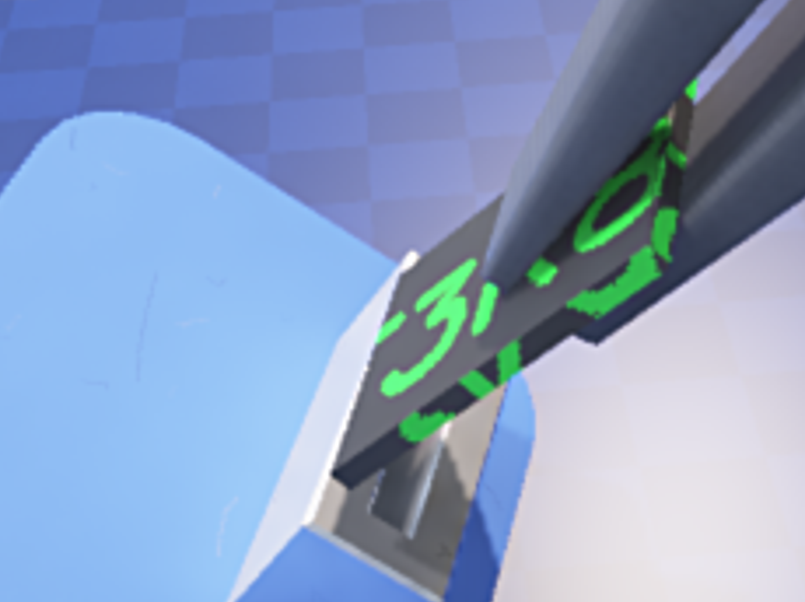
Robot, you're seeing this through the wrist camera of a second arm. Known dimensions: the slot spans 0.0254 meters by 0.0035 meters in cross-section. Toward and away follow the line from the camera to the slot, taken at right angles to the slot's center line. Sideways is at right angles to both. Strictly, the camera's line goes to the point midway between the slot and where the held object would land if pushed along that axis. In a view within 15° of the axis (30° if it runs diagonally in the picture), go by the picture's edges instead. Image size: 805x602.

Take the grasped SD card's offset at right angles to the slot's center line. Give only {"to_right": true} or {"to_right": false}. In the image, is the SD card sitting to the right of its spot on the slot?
{"to_right": false}

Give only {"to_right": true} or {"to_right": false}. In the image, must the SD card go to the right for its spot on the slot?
{"to_right": true}

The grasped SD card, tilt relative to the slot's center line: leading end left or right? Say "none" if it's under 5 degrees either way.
Left

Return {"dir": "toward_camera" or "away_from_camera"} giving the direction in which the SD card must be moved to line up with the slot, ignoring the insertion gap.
{"dir": "away_from_camera"}

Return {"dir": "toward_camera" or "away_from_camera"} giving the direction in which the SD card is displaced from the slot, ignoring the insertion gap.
{"dir": "toward_camera"}

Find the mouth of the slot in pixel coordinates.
(428, 412)

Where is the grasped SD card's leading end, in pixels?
(374, 376)

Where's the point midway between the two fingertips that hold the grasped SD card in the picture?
(545, 263)

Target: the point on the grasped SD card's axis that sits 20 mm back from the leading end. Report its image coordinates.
(553, 243)

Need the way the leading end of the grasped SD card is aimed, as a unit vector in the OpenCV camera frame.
[-0.68, 0.50, 0.54]

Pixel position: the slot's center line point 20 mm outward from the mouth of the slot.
(565, 259)

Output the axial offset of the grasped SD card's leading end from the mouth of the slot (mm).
3.3

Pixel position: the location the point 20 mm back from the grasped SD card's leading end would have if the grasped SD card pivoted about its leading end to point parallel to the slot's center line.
(512, 213)

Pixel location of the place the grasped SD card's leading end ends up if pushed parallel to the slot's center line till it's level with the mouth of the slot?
(353, 400)
